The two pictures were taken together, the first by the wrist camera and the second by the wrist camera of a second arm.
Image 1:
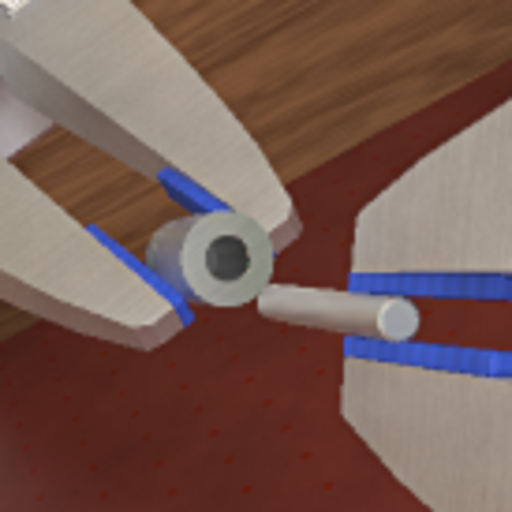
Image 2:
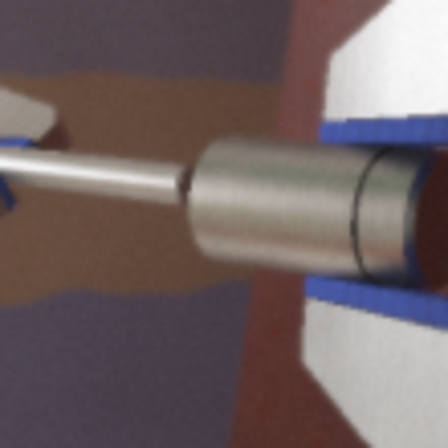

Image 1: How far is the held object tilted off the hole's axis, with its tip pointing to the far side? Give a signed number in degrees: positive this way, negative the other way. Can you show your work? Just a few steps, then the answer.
If it were straight, the held object would be seen about 17° from end-on
It's seen about 18° from end-on
Its back end leans 18 - 17 = 1° to the far side, so its tip points to the near side
So: -1
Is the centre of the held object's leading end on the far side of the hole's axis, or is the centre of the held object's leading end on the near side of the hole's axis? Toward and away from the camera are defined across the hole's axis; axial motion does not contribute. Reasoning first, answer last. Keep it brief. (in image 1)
Image 1: tip at [272, 301], hole at [228, 258]
Image 2: tip at [190, 186], hole at [229, 198]
Let g be the gap along the axis, d the offset away from image 1's camera, and s the offset downward in image 1
s ≈ 5.4 mm
In image 1 it looks 5.4 mm out along the axis: 0.26 g + 0.96 d - 0.06 s = 5.4
In image 2 it looks 4.3 mm out along the axis: 0.8 g - 0.37 d - 0.47 s = 4.3
Solving: g = 10.0 mm, d = 3.2 mm
So: Far side
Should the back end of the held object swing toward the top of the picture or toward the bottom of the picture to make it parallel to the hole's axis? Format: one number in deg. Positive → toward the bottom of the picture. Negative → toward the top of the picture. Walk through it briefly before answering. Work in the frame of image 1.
Tip at [272, 301]
30 mm back along its center line: [360, 314]
If it were straight, that would be at [359, 308]
The difference has a component of 6.7 px toward the bottom of the picture
At about 9.72 px/mm, that's 6.7 / 9.72 = 0.7 mm
Its back end leans asin(0.7 / 30) = 1° that way, so its tip points toward the top of the picture
So: -1
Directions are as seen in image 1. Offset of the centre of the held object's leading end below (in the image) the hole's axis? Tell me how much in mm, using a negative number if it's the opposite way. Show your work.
Tip at [272, 301], hole at [228, 258]
Gap along the axis ≈ 10.0 mm
Pushed straight in, it lands at [250, 300]
Its miss has a component of 41.2 px toward the bottom of the picture
Scale that way ≈ 7.57 px/mm
Offset = 41.2 / 7.57 = 5.4 mm
So: 5.4
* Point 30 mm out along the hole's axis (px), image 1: [300, 255]
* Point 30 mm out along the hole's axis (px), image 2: [17, 175]
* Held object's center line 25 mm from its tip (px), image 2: [29, 167]
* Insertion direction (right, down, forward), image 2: [0.77, 0.11, -0.63]
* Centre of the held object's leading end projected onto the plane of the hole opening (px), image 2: [266, 194]
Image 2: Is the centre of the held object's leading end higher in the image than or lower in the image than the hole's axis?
Higher
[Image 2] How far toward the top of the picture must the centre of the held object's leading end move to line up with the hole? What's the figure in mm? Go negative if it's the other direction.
-0.9
